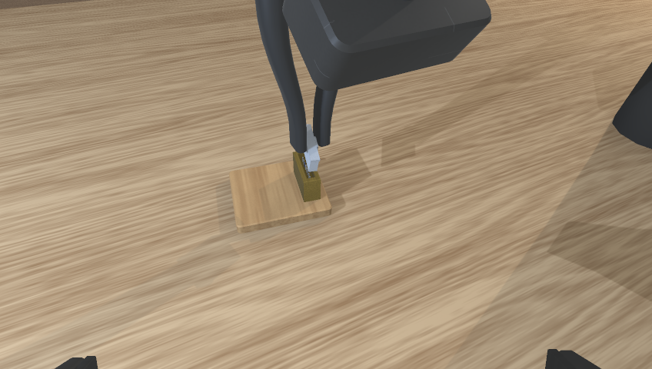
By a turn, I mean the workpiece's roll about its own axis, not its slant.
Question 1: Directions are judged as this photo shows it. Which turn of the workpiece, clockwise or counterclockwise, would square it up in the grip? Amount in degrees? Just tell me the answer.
Counterclockwise, 14°
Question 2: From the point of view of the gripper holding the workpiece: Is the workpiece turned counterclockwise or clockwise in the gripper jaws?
Clockwise
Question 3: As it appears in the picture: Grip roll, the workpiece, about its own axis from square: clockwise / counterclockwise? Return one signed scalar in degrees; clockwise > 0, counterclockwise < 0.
14
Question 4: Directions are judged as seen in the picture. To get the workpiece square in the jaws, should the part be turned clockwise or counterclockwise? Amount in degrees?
Counterclockwise, 14°
